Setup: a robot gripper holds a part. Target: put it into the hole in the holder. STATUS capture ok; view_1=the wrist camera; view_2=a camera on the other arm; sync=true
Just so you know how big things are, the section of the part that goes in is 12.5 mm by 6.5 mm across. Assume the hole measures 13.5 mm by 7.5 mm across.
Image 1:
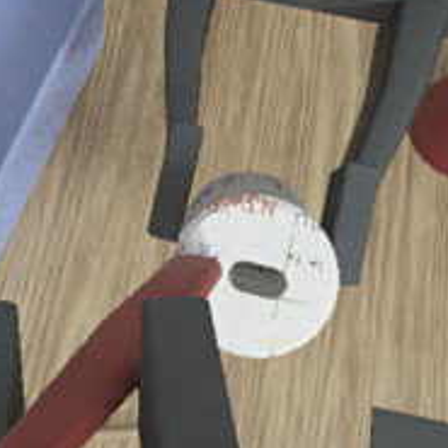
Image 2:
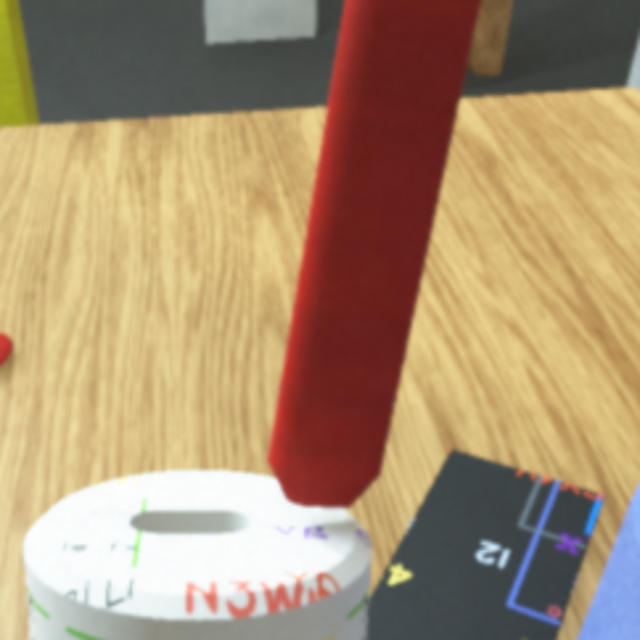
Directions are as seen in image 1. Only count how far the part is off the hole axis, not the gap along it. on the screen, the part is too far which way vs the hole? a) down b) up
b
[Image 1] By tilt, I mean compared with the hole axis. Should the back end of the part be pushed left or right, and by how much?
Right, 7.8°
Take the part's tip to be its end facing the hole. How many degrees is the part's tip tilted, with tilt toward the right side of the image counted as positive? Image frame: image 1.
7.8°
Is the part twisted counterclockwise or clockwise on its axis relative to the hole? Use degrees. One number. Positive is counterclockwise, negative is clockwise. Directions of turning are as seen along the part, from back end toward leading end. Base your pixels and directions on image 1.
13.4
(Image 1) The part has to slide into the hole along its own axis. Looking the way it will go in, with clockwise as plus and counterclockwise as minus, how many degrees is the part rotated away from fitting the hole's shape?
-13.4°
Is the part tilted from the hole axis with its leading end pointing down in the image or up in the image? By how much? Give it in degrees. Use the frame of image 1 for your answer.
1.2° down
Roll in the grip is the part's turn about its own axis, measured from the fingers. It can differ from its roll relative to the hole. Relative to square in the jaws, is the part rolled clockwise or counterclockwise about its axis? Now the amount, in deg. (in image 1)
0.6° clockwise
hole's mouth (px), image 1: (257, 279)
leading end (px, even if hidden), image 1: (198, 265)
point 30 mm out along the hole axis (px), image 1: (264, 317)
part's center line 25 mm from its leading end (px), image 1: (176, 290)
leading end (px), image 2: (317, 501)
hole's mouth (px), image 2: (190, 521)
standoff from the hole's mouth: 2.4 mm
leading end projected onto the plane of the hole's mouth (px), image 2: (316, 522)
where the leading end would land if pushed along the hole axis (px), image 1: (198, 263)
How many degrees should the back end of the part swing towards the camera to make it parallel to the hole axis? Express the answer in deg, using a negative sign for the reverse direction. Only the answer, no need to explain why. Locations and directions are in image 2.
1.0
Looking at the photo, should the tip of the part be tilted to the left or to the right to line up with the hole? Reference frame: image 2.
To the right.
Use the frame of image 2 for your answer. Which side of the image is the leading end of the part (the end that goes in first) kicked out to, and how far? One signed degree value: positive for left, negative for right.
7.8°
